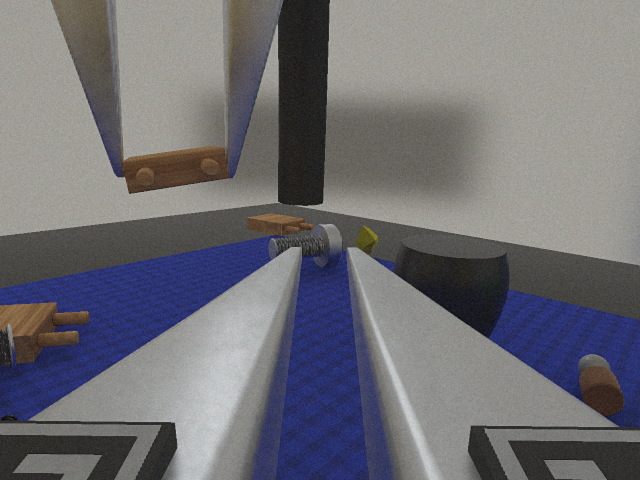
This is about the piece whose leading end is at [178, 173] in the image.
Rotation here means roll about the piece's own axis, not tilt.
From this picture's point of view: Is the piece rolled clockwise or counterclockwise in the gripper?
counterclockwise
